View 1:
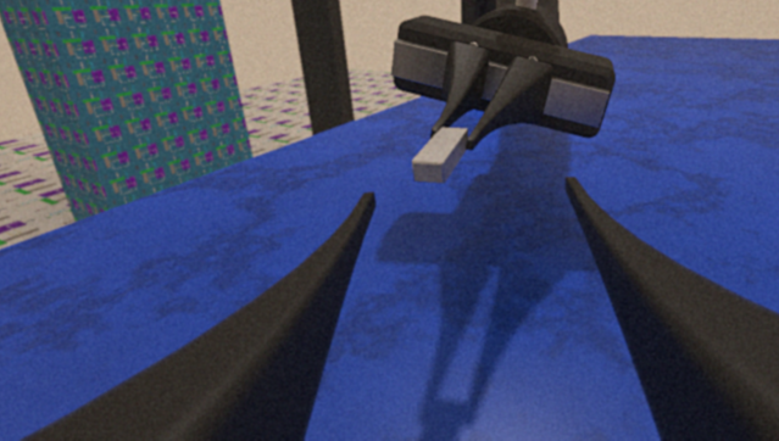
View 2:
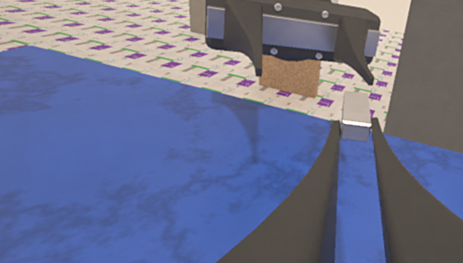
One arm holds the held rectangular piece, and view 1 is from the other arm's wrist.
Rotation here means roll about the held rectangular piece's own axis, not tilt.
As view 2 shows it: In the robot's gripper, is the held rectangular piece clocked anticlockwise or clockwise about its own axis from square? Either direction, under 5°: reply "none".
clockwise
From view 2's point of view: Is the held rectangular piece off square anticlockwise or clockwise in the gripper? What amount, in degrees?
clockwise, 13°
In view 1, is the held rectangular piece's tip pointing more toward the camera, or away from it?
toward
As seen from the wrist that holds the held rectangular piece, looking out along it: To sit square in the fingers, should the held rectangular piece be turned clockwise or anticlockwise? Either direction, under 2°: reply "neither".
anticlockwise
